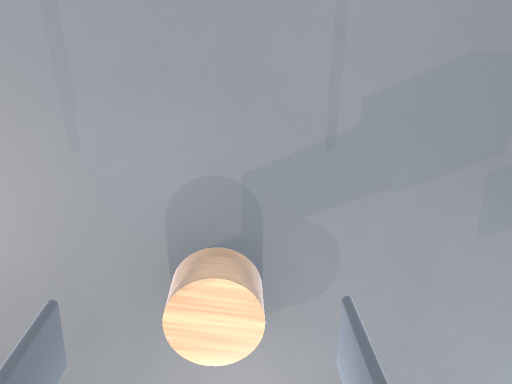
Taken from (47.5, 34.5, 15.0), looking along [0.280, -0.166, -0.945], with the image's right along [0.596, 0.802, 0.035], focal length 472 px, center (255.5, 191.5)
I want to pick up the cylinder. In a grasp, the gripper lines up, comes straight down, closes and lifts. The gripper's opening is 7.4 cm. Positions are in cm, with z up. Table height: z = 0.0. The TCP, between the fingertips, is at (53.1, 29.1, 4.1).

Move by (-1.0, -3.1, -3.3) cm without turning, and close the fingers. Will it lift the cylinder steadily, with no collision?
No.

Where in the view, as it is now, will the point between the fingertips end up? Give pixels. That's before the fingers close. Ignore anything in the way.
(119, 302)

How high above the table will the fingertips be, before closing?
0.9 cm

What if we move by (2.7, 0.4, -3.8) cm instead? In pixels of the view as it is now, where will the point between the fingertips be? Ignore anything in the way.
(265, 311)
